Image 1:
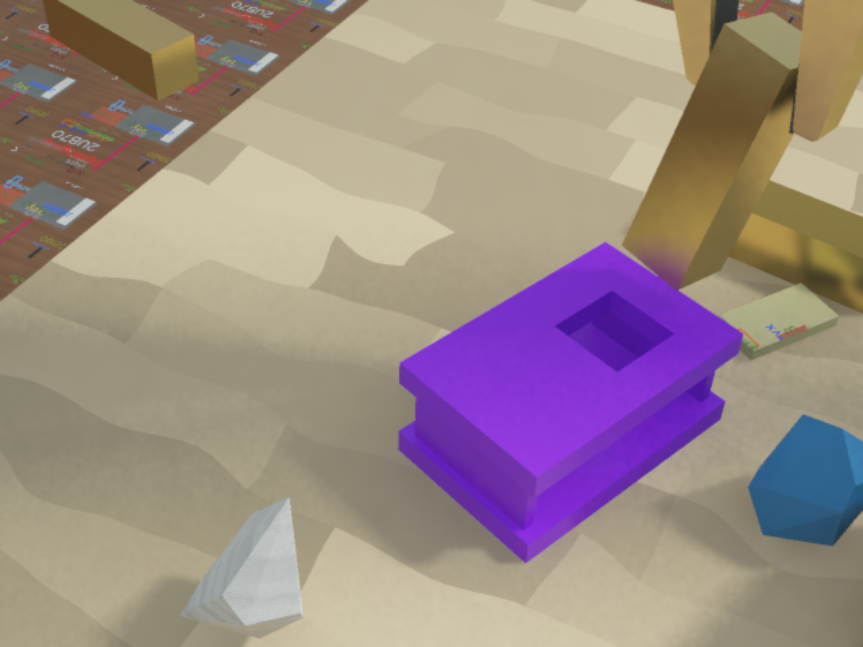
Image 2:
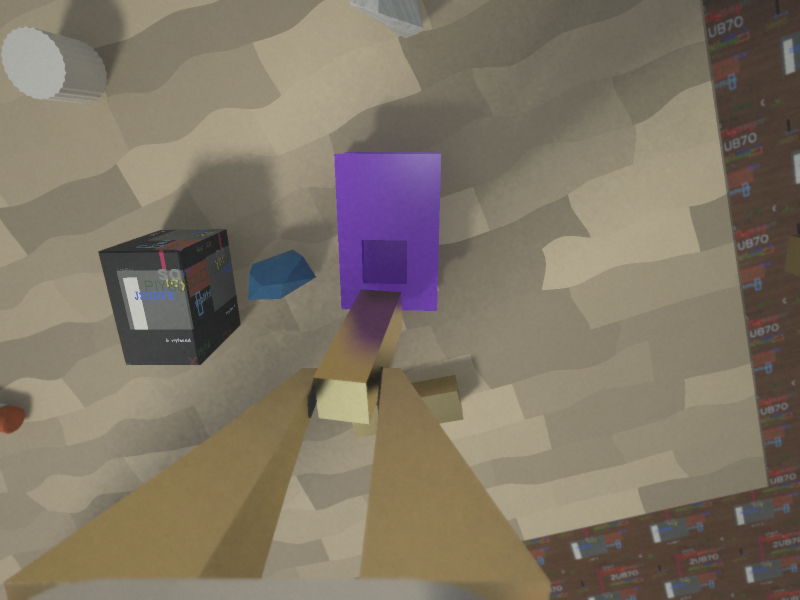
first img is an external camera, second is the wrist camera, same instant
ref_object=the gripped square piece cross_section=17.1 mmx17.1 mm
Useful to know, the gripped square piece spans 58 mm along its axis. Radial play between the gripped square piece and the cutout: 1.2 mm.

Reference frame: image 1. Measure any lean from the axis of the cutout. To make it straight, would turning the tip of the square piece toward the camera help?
No
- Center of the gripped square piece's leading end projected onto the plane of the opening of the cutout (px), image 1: (662, 299)

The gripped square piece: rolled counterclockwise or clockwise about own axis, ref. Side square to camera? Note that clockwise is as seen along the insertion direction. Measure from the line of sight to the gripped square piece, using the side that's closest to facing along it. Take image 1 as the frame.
Clockwise

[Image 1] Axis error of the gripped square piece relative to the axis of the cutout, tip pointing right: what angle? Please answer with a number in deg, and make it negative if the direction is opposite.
-13

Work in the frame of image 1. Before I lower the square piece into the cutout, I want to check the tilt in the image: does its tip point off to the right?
No
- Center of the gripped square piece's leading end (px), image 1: (671, 258)
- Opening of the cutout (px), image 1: (614, 329)
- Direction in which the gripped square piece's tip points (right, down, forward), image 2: [0.19, -0.50, 0.84]
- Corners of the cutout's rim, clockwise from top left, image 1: (554, 326), (612, 290), (674, 333), (617, 372)
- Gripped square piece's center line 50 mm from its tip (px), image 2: (348, 385)

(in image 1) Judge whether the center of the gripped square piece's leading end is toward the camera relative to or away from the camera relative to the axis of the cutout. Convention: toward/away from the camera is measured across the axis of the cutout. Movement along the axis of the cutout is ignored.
Away
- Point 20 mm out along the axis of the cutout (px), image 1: (626, 263)
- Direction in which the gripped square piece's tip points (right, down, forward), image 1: [-0.26, 0.73, 0.64]
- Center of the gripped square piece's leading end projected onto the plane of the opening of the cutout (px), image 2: (384, 298)
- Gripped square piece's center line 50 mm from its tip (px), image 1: (764, 72)
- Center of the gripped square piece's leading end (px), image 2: (382, 308)
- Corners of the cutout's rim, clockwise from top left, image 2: (361, 240), (406, 240), (406, 284), (362, 283)
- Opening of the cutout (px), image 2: (384, 262)

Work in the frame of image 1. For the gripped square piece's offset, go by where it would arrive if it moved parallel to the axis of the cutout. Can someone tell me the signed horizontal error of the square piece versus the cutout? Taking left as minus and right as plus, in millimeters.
+10 mm

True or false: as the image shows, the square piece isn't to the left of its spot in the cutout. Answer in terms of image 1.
True
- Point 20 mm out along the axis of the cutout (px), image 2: (379, 275)
